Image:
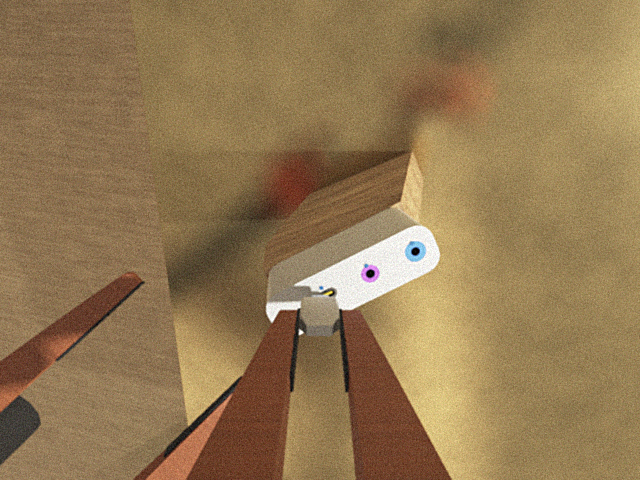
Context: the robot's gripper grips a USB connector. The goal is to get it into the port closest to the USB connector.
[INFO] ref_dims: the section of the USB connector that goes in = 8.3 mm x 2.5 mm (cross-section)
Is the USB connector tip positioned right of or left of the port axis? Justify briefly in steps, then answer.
Tip at (319, 297), port at (325, 295)
Gap along the axis ≈ 3.5 mm
Pushed straight in, it lands at (318, 294)
Its miss has a component of 6.3 px left
Scale that way ≈ 2.31 px/mm
Offset = 6.3 / 2.31 = 2.7 mm
Answer: left

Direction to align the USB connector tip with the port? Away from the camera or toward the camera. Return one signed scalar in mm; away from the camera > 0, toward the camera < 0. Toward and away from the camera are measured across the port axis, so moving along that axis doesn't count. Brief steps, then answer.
Tip at (319, 297), port at (325, 295)
Gap along the axis ≈ 3.5 mm
Pushed straight in, it lands at (318, 294)
Its miss has a component of 3.1 px toward the camera
Scale that way ≈ 2.13 px/mm
Offset = 3.1 / 2.13 = 1.5 mm
Answer: 1.5

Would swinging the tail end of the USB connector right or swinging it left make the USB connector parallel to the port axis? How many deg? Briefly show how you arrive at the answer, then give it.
Tip at (319, 297)
20 mm back along its center line: (319, 319)
If it were straight, that would be at (324, 318)
The difference has a component of 4.7 px left
At about 2.64 px/mm, that's 4.7 / 2.64 = 1.8 mm
Its tail end leans asin(1.8 / 20) = 5° that way, so its tip points right
Answer: right, 5°

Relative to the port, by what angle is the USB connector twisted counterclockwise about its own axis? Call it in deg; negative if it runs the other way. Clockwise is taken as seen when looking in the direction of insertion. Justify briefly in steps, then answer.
Across its tip, its midline runs from (309, 297) to (329, 297)
Matched to the port, that would run from (310, 301) to (328, 293)
So it's rolled about 26° clockwise
Answer: -26
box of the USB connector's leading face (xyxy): [309, 294, 329, 300]
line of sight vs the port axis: 24°
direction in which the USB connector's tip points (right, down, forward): [0.01, -0.27, 0.96]
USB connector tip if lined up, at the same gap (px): (326, 299)
